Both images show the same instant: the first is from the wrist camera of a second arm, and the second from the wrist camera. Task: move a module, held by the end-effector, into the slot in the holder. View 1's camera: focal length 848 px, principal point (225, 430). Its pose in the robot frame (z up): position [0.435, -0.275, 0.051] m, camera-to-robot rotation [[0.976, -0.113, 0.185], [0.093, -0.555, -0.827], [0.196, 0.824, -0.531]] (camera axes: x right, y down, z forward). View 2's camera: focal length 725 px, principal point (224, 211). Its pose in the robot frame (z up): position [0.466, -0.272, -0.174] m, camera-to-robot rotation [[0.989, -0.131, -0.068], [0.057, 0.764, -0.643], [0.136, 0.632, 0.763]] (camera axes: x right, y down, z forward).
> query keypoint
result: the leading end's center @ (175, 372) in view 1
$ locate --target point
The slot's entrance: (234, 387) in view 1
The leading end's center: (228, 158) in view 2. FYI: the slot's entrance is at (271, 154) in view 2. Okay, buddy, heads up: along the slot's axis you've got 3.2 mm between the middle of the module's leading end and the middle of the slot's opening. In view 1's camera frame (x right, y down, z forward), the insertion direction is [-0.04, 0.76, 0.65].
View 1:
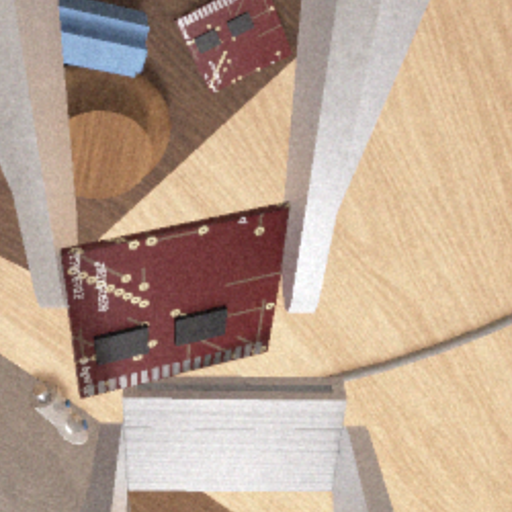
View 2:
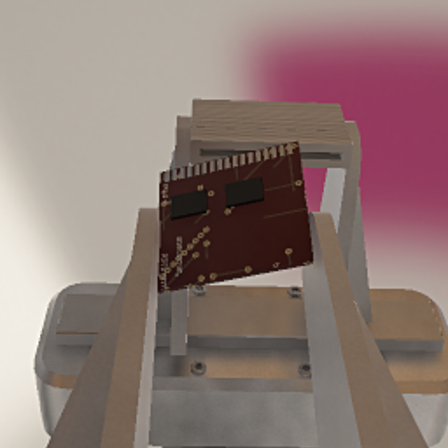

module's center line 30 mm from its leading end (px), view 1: (178, 256)
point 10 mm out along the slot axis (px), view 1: (237, 343)
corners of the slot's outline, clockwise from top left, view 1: (136, 383), (331, 385), (332, 392), (136, 389)
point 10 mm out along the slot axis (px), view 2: (274, 174)
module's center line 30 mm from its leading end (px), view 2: (232, 254)
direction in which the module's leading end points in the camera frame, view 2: [-0.03, -0.77, 0.63]
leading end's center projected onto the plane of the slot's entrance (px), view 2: (228, 152)
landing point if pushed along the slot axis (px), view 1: (175, 385)
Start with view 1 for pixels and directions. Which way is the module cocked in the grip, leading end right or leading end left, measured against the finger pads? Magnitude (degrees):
left, 1°
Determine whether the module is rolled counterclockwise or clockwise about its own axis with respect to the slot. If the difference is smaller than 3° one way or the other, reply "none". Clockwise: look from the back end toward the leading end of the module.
counterclockwise
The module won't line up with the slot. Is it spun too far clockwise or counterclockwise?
It's spun 20° too far counterclockwise.
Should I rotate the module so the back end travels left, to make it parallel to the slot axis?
yes
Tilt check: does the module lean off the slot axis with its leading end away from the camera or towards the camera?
away
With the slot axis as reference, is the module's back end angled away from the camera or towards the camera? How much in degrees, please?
towards, 16°
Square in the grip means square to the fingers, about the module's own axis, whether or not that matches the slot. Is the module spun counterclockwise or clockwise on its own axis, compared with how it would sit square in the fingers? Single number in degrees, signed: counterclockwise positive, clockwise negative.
19
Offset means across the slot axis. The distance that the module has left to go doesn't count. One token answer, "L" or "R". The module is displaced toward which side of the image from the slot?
L
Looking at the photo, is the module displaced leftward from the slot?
Yes
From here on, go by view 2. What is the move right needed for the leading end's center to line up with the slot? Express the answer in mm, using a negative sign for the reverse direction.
11.0
